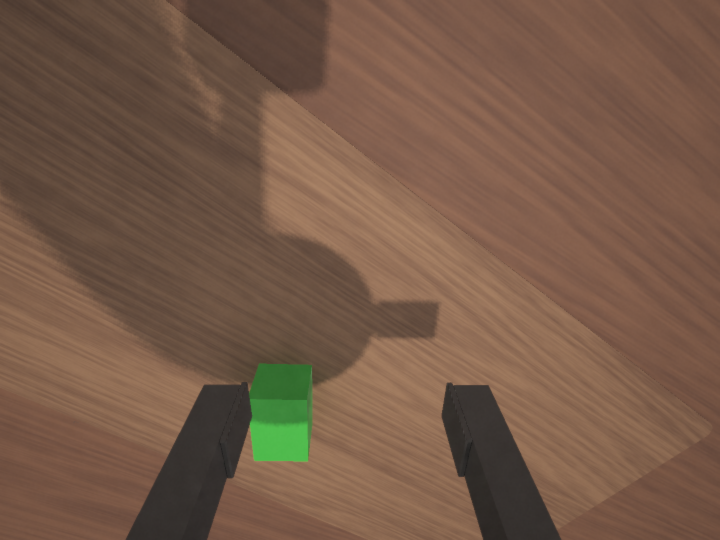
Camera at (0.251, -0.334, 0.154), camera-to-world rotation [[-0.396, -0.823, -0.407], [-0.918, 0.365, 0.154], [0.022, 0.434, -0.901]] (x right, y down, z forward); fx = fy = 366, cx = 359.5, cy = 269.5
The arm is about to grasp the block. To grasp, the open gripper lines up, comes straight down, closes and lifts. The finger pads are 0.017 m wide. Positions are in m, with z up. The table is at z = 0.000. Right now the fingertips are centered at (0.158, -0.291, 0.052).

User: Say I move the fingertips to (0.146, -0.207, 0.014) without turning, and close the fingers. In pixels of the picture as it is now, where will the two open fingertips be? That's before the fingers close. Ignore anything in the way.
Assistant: (138, 410) and (280, 410)

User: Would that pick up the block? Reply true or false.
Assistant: false

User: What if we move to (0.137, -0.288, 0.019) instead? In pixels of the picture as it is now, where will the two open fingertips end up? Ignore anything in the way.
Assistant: (285, 379) and (436, 379)
